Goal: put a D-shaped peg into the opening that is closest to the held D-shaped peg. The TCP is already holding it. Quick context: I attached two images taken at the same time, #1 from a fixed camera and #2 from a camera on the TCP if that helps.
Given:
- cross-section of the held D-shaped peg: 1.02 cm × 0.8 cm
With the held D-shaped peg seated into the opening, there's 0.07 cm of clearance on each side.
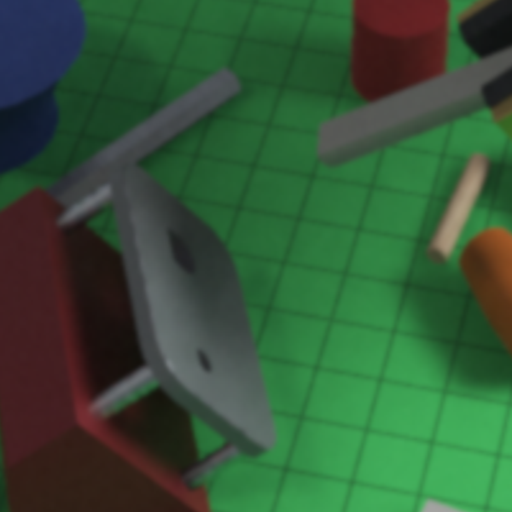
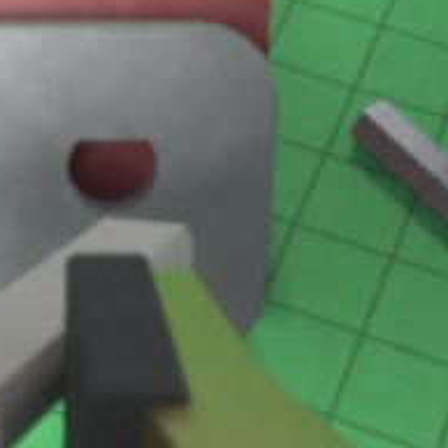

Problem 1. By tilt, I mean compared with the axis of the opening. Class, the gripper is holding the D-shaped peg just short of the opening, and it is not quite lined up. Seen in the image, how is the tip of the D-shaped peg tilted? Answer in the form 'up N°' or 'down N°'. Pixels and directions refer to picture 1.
up 9.7°
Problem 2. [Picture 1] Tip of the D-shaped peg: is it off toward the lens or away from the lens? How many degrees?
Away from the lens, 17.7°
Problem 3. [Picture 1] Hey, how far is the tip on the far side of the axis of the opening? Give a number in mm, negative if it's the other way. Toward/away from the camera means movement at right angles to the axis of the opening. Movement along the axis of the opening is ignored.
-1.9
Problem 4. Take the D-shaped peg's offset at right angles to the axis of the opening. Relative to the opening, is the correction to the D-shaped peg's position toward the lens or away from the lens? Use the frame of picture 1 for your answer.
Away from the lens
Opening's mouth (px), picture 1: (179, 251)
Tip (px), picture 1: (326, 145)
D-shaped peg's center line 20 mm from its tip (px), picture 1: (398, 117)
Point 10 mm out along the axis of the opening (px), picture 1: (215, 228)
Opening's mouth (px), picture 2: (112, 167)
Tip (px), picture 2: (143, 249)
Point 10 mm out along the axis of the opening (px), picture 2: (118, 188)
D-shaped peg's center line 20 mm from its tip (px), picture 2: (90, 293)
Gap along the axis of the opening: 42.7 mm
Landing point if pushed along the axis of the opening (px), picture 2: (111, 147)
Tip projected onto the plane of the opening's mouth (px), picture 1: (172, 246)
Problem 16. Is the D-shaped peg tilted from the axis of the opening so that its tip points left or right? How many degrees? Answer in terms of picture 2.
17.0° right
